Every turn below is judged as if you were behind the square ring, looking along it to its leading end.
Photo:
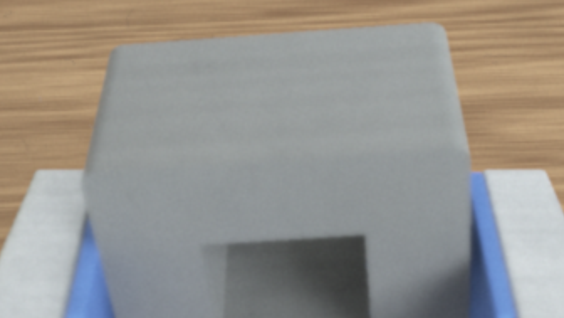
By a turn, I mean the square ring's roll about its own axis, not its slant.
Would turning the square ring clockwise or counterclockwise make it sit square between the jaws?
Clockwise

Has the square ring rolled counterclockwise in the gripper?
Yes

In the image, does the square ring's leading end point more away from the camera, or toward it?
Away
